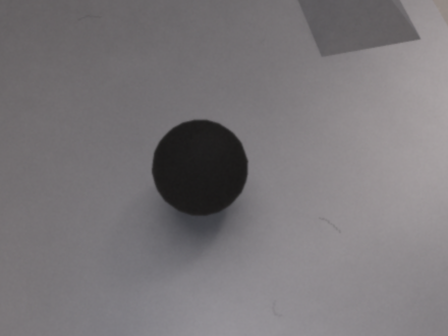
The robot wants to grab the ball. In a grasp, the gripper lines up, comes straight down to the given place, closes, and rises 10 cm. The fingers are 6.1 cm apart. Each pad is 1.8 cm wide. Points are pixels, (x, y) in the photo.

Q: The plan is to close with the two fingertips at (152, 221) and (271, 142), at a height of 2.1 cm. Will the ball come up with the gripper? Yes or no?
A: Yes
